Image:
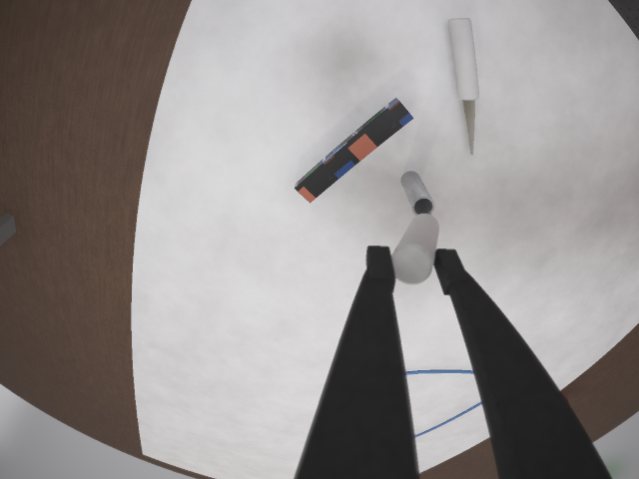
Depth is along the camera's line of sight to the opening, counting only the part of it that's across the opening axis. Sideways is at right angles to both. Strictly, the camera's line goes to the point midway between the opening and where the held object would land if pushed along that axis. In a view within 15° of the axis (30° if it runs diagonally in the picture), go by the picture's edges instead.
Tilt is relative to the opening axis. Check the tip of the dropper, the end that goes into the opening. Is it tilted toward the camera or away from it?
Away from it

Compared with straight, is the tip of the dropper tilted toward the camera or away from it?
The tip is tilted 23.6° away from the camera.

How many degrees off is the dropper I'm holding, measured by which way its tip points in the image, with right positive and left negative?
8.2°

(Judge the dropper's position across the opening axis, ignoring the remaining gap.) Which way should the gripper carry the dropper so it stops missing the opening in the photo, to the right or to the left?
It should carry it to the left.

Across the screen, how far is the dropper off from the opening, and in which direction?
2.7 mm to the right
